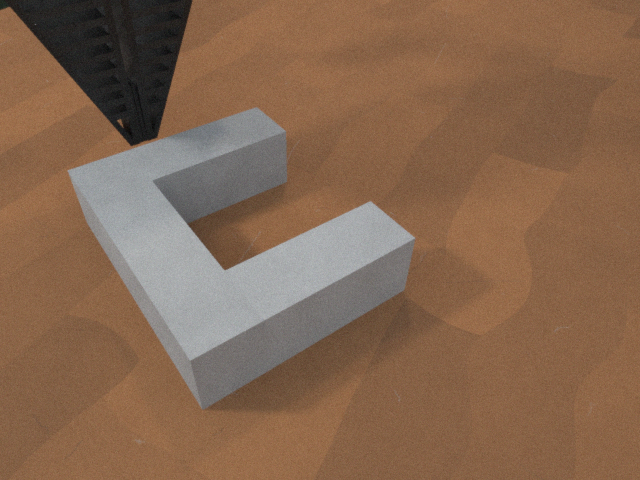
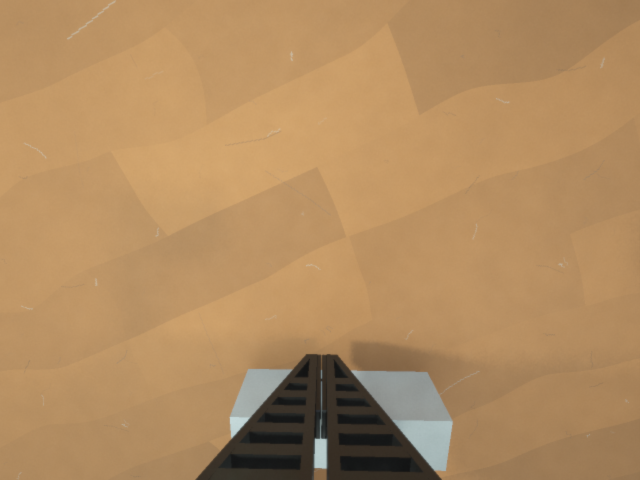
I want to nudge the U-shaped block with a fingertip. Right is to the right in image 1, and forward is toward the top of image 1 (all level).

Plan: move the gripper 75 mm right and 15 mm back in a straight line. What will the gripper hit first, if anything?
The U-shaped block
